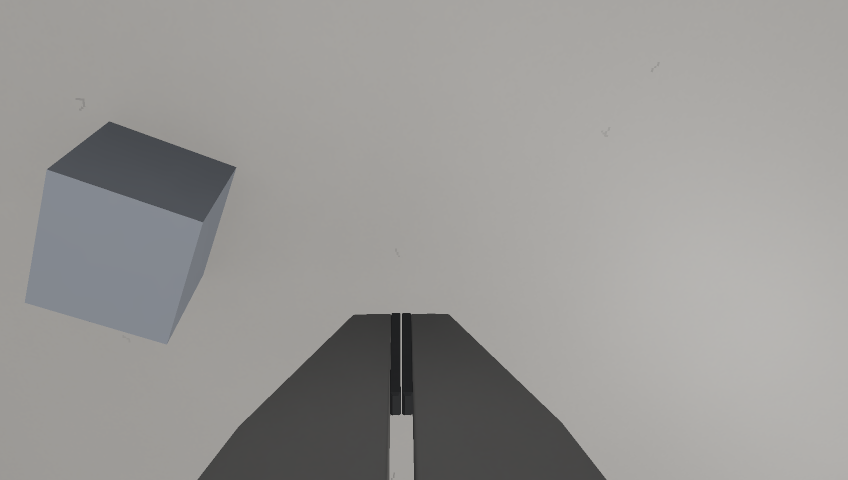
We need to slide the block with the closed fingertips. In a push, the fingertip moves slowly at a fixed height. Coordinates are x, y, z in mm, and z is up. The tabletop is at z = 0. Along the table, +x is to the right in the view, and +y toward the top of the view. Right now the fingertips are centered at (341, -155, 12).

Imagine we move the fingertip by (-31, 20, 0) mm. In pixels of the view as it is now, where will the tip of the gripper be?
(192, 215)

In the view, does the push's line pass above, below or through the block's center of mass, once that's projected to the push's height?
Above it

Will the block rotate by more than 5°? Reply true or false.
true

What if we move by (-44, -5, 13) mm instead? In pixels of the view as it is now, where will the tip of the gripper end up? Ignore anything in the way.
(114, 406)

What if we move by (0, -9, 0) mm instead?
(402, 364)

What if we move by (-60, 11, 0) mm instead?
(21, 269)
